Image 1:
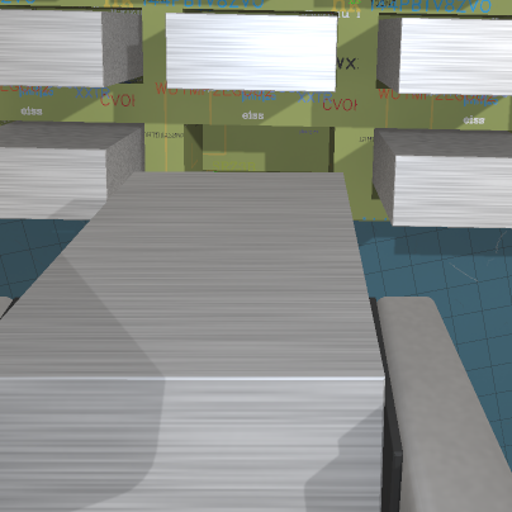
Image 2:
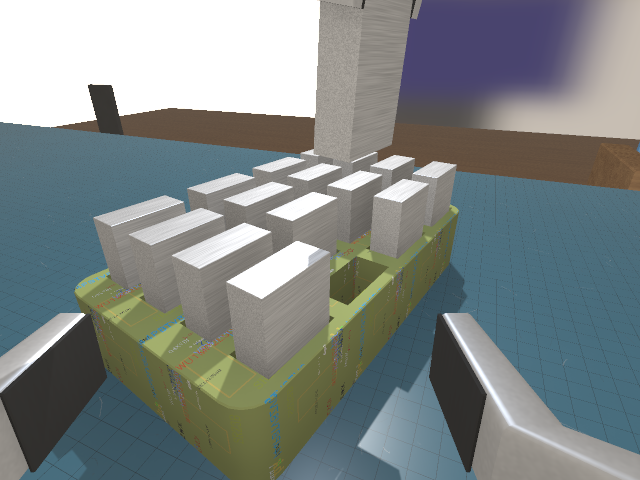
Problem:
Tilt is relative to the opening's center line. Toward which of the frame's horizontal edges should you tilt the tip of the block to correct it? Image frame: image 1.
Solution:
Toward the bottom edge
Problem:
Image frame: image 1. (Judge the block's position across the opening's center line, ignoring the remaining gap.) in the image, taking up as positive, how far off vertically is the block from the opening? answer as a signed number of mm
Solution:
+1.9 mm
